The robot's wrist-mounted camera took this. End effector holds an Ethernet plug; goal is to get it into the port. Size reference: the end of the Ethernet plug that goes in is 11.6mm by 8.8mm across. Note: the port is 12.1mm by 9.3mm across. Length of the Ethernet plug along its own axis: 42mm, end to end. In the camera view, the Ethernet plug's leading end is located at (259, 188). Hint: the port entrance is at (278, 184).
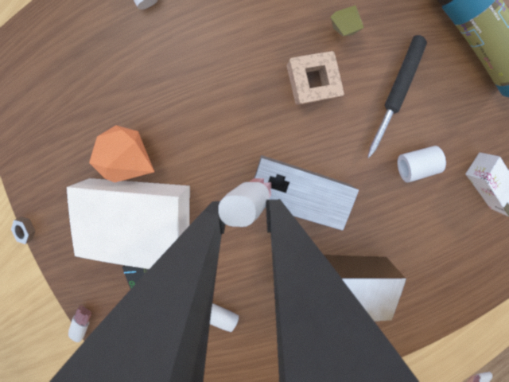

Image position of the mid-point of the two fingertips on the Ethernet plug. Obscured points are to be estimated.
(246, 205)
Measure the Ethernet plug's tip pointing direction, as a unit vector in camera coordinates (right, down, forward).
[0.21, -0.19, 0.96]
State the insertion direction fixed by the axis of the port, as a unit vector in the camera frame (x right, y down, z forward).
[0.00, -0.22, 0.98]
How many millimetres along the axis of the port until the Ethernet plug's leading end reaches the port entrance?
Hard to tell from nearly end-on: probably 5 to 23 mm. A look from the side would settle it.
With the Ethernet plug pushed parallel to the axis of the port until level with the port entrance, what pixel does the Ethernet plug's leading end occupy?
(259, 180)
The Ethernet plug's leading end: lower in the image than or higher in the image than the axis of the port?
Higher
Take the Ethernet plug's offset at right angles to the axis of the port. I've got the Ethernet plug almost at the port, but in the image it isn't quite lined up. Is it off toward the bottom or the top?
top
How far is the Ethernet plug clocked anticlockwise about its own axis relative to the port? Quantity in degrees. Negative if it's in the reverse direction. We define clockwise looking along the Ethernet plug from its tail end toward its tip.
20
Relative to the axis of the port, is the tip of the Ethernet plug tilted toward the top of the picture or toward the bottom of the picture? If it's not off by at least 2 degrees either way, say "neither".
neither
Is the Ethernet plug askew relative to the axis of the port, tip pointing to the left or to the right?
Right
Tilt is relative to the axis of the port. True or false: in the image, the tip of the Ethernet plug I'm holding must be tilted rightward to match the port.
False
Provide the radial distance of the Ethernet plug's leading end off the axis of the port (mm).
11
